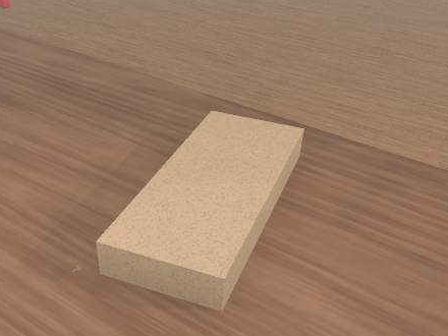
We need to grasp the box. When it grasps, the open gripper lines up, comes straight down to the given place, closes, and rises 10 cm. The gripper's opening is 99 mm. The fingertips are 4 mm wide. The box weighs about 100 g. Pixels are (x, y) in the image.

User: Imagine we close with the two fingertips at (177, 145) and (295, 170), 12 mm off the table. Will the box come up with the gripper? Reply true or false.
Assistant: true
